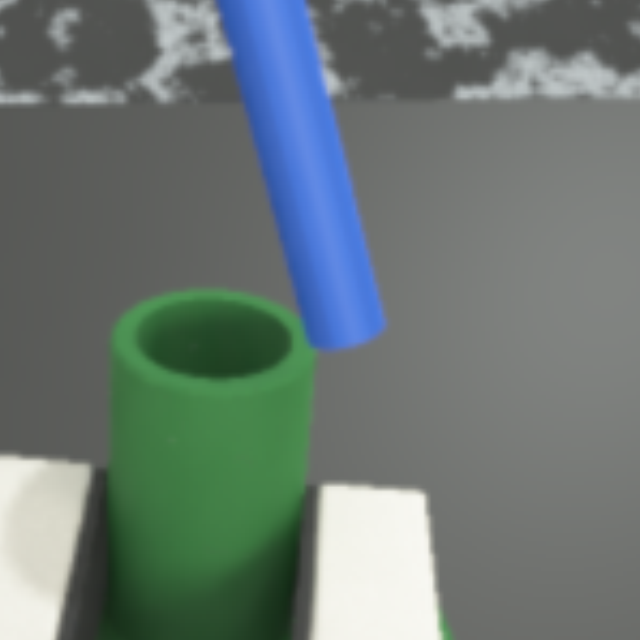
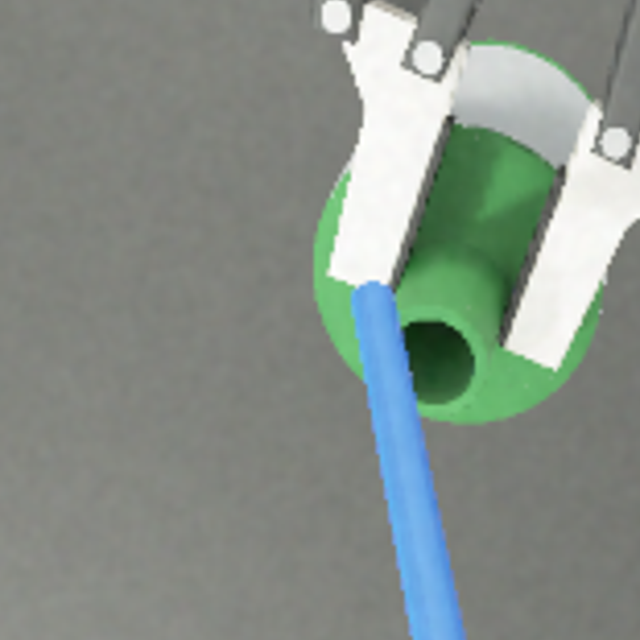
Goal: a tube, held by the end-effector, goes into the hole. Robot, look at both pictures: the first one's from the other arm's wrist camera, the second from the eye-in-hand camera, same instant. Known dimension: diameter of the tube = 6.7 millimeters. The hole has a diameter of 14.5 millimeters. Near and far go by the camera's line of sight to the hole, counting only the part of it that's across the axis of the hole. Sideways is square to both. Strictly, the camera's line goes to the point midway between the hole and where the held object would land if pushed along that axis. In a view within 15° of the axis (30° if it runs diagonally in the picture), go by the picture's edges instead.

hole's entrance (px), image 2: (431,362)
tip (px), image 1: (345,331)
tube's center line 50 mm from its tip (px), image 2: (413,508)
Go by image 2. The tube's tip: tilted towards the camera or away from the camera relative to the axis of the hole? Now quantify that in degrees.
towards, 6°
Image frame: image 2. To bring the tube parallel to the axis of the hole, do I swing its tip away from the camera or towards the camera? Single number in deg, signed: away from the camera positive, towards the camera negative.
6
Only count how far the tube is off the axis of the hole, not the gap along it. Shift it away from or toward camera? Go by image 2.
Away
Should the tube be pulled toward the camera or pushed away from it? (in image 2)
pushed
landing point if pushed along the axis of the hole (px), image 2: (379,284)
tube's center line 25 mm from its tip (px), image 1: (273,48)
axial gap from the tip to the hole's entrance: 6.8 mm
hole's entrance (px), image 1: (213,337)
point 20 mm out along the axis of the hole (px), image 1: (223,135)
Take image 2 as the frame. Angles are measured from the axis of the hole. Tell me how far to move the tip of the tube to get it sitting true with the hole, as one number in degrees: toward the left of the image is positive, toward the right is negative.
-18°
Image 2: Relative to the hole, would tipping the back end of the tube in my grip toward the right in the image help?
No
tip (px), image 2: (372,300)
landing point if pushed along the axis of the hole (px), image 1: (339,399)
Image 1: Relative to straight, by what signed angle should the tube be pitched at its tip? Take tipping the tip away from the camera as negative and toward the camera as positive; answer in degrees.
-7°
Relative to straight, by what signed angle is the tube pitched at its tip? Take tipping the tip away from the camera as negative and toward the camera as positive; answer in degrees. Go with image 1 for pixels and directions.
+7°
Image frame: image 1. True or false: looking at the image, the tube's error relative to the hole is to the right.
True
